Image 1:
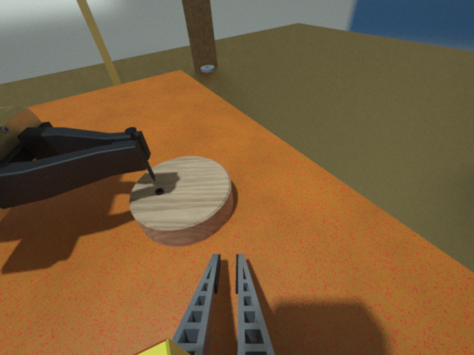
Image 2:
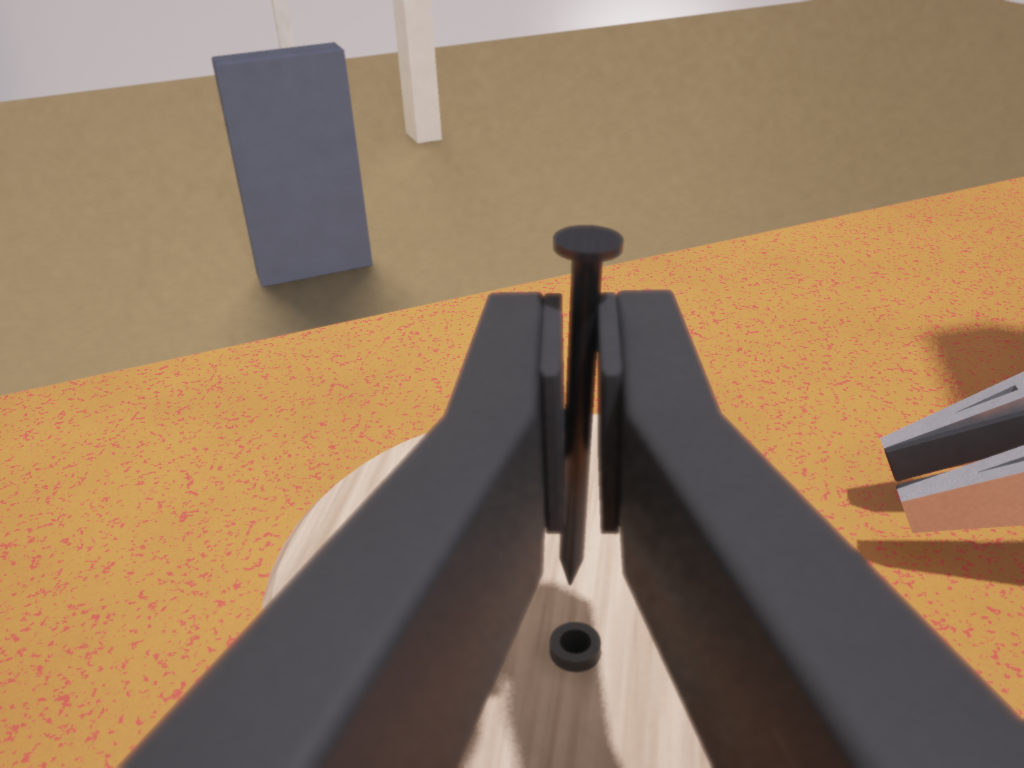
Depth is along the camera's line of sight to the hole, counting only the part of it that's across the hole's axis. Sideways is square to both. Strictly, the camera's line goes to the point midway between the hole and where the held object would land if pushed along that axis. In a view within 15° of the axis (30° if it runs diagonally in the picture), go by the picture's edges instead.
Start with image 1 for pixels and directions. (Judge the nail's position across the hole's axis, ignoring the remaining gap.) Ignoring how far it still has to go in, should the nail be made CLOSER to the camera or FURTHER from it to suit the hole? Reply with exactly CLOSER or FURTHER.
CLOSER
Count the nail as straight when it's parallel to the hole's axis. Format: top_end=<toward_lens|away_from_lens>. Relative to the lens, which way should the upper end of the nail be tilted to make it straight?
top_end=away_from_lens
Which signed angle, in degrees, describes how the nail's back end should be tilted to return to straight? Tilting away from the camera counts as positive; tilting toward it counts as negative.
+2°
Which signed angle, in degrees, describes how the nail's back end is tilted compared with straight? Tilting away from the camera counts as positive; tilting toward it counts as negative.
-2°
